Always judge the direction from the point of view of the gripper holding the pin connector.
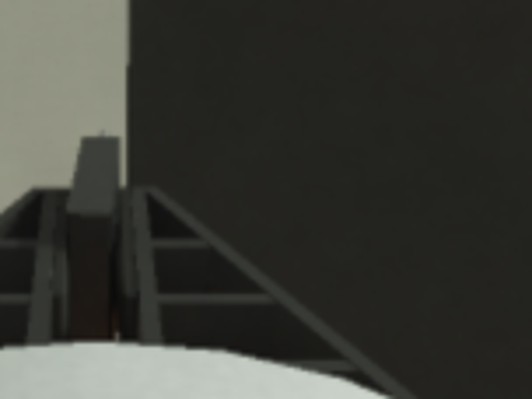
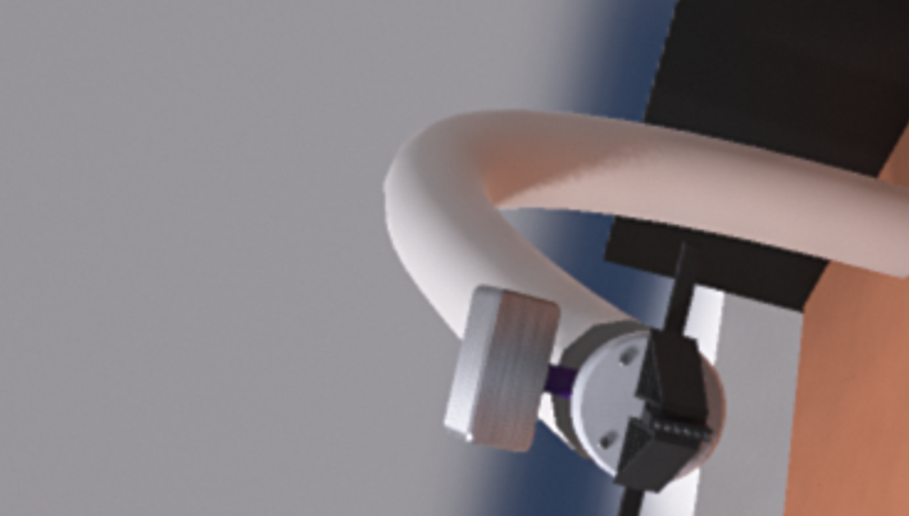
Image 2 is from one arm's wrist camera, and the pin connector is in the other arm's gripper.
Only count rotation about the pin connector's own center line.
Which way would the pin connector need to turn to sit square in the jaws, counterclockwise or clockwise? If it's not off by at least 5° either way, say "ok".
ok
